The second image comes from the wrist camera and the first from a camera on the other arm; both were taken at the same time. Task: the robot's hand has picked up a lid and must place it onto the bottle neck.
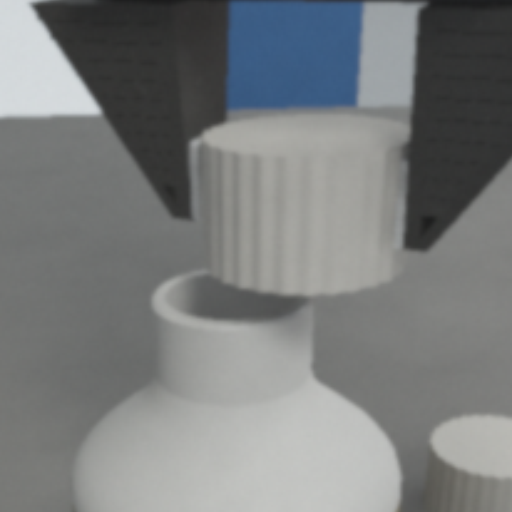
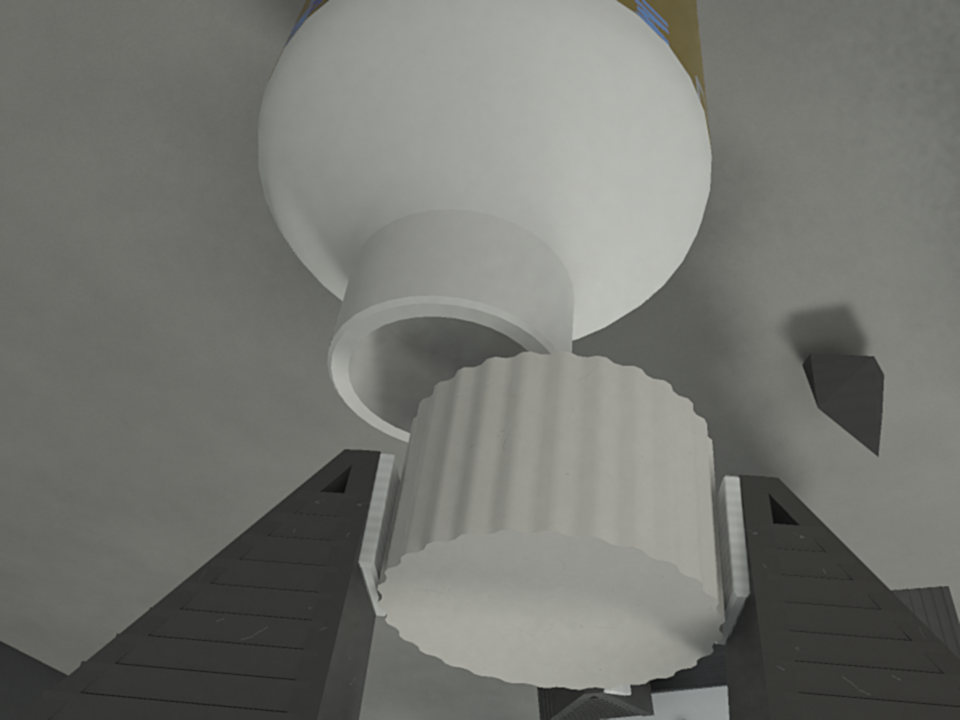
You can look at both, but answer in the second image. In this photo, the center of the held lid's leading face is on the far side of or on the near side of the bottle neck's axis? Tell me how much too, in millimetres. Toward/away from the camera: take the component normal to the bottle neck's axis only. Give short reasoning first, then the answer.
The second image: leading end at (558, 451), bottle neck at (447, 384)
The first image: leading end at (303, 260), bottle neck at (231, 294)
Let g be the gap along the axis, d the offset away from the second image's camera, and s the offset to the right in the second image
s ≈ 17.7 mm
In the second image it looks 6.9 mm out along the axis: 0.79 g + 0.61 d - 0.05 s = 6.9
In the first image it looks 6.8 mm out along the axis: 0.93 g - 0.31 d - 0.19 s = 6.8
Solving: g = 10.6 mm, d = -1.0 mm
Final answer: 1.0 mm to the near side
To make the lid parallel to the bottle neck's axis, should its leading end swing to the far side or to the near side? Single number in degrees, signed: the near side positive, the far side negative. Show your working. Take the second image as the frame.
Leading end at (558, 451)
20 mm back along its center line: (550, 576)
If it were straight, that would be at (551, 578)
The difference has a component of 1.7 px to the near side
At about 3.55 px/mm, that's 1.7 / 3.55 = 0.5 mm
Its tail end leans asin(0.5 / 20) = 1° that way, so its leading end points to the far side
Final answer: 1
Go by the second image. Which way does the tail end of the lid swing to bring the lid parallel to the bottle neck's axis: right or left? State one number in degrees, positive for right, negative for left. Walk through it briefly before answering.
Leading end at (558, 451)
20 mm back along its center line: (550, 576)
If it were straight, that would be at (551, 578)
The difference has a component of 1.5 px left
At about 7.69 px/mm, that's 1.5 / 7.69 = 0.2 mm
Its tail end leans asin(0.2 / 20) = 1° that way, so its leading end points right
Final answer: 1
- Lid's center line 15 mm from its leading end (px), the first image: (305, 189)
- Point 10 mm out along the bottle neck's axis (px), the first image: (231, 252)
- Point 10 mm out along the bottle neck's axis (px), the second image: (438, 437)
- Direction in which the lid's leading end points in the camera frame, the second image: [0.11, -0.74, 0.66]
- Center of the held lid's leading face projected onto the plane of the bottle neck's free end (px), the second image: (562, 394)
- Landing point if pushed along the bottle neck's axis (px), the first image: (301, 306)
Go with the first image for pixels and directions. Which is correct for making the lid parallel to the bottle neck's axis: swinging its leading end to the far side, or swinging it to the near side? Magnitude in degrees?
1 degree to the far side
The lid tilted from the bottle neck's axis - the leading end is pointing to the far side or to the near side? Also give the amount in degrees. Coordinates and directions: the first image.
1 degree to the near side
